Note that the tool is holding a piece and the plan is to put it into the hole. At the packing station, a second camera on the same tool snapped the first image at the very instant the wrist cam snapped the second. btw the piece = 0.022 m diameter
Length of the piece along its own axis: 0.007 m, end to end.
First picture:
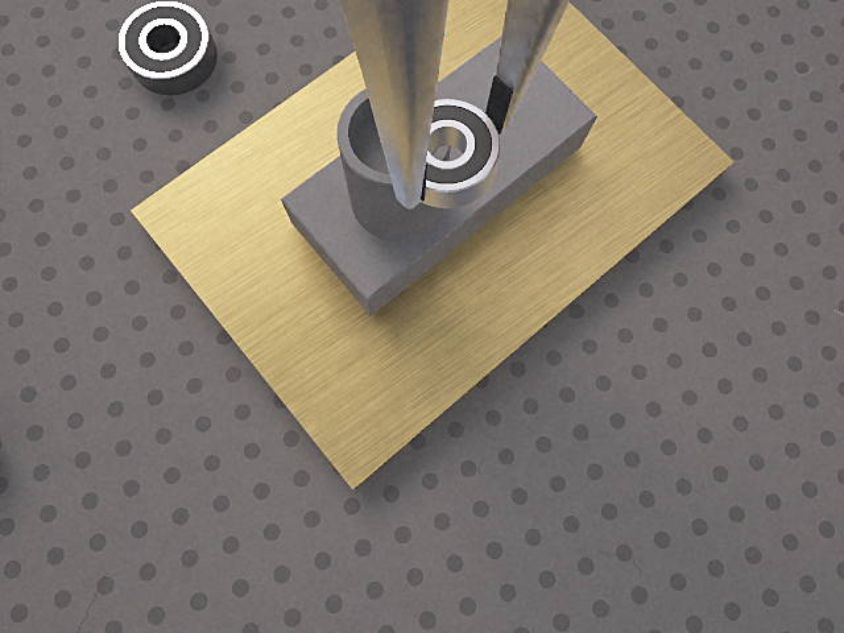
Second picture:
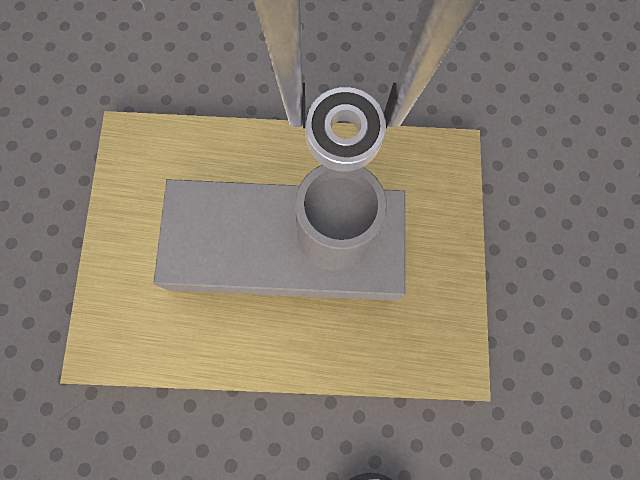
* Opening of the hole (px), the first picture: (394, 131)
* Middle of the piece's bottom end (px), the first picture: (446, 162)
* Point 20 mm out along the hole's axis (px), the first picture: (392, 81)
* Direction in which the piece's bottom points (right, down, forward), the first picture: [0.03, 0.29, 0.96]
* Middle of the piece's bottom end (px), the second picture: (343, 134)
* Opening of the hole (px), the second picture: (341, 203)
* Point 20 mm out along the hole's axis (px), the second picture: (346, 180)
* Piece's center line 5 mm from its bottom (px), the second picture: (345, 127)
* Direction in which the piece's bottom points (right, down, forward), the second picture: [-0.03, 0.15, 0.99]
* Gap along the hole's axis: 10 mm
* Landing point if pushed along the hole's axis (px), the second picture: (341, 149)
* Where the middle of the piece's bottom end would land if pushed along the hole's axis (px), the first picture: (444, 183)
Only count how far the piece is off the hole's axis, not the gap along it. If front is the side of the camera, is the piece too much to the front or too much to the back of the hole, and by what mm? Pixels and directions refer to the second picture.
Too much to the back, 17 mm.
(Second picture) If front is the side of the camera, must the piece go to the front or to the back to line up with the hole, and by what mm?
To the front, 17 mm.
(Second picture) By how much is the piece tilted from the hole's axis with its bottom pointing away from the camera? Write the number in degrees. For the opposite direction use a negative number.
5
